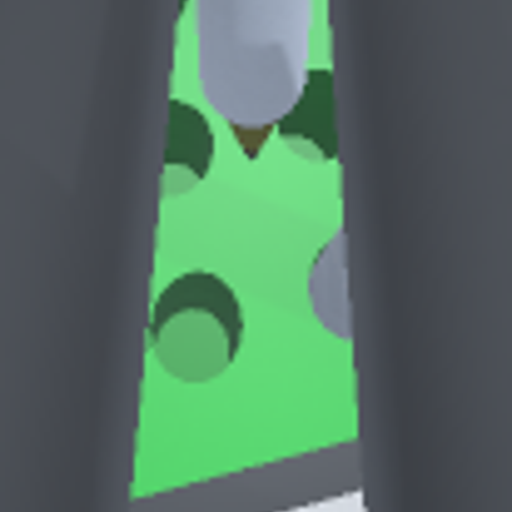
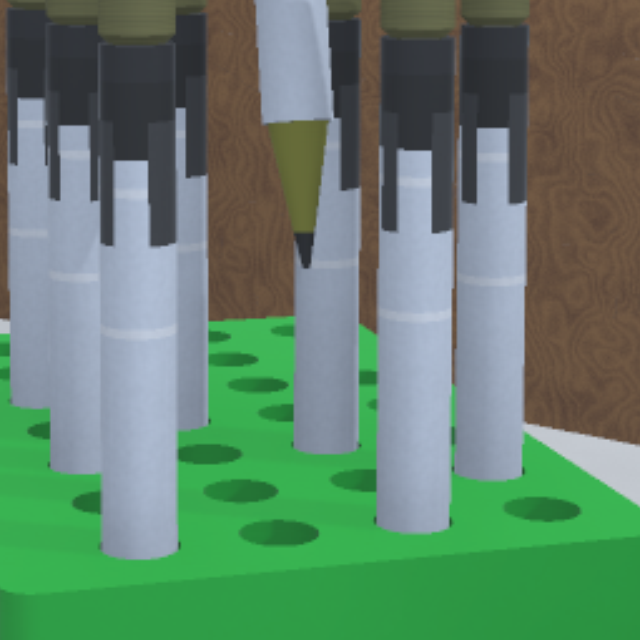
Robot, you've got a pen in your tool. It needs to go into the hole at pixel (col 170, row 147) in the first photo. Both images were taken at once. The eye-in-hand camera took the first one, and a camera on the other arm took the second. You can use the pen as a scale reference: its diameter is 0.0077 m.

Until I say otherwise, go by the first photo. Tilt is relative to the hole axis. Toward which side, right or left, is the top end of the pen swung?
left

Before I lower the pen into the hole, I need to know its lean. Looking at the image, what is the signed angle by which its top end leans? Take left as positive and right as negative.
3°

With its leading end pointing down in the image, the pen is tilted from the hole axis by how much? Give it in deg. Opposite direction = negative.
+10

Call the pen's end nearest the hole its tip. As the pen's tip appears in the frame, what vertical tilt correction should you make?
Tip tilted up

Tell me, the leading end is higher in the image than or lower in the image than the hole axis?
lower

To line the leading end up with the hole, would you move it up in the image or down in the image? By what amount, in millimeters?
5 mm up
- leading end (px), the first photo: (251, 155)
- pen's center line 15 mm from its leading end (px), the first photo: (252, 74)
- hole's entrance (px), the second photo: (240, 490)
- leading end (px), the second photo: (306, 268)
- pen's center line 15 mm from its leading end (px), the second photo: (298, 129)
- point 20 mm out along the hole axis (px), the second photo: (240, 313)
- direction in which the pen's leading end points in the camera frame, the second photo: [0.06, 1.00, -0.07]
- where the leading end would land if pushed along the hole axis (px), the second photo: (305, 504)
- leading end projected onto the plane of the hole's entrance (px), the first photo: (238, 209)

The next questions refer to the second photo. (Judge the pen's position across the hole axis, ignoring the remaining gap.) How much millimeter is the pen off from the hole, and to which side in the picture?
7 mm to the right

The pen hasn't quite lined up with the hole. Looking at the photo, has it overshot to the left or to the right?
It has overshot to the right.
